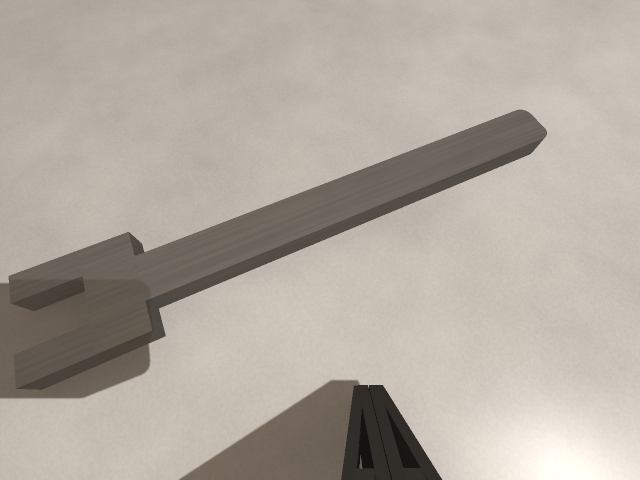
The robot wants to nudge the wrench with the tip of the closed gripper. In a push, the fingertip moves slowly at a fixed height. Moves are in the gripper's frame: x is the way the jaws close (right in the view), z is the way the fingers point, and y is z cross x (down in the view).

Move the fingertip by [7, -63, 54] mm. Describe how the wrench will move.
It slides, and turns counterclockwise by about 20° (seen from above).

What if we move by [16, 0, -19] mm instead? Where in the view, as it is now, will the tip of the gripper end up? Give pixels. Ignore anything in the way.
[460, 472]
